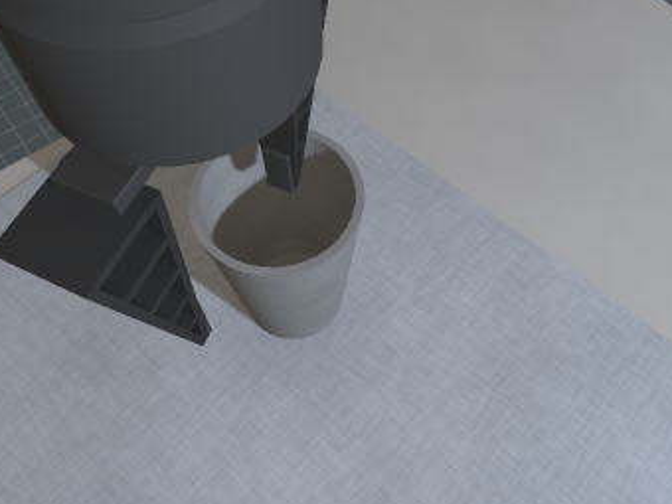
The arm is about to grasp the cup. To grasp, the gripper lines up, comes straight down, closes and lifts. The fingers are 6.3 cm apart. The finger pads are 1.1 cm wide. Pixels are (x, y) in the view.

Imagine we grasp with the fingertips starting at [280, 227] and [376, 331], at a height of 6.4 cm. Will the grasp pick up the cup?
Yes.
